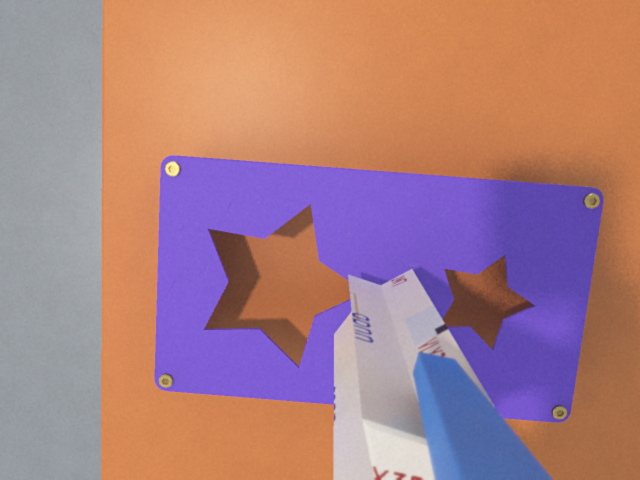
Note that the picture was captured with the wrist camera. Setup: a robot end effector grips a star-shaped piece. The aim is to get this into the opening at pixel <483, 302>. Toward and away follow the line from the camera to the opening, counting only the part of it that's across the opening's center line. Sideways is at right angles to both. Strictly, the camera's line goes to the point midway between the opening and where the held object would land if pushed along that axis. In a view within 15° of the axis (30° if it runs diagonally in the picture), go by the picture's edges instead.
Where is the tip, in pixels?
[383, 313]
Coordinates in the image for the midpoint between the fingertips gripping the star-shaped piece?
[411, 438]
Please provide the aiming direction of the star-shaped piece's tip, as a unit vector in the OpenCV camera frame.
[0.02, -0.16, 0.99]
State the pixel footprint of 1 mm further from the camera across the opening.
2.3
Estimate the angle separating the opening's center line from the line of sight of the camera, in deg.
21
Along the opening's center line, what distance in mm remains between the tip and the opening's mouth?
22.6 mm
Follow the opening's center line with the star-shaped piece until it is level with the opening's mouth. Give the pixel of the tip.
[378, 297]
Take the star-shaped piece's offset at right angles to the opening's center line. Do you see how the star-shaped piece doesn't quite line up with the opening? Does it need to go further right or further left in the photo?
It needs to go further right.
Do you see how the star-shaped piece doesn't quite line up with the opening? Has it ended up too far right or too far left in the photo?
It's ended up too far left.
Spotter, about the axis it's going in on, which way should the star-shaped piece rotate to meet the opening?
Counterclockwise
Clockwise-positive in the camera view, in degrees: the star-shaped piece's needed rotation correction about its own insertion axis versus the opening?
-8°
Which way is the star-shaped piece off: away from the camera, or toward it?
toward
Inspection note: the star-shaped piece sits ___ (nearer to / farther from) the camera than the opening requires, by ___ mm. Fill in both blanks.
Nearer to, 24.6 mm
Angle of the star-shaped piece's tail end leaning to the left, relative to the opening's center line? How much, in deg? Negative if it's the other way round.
0
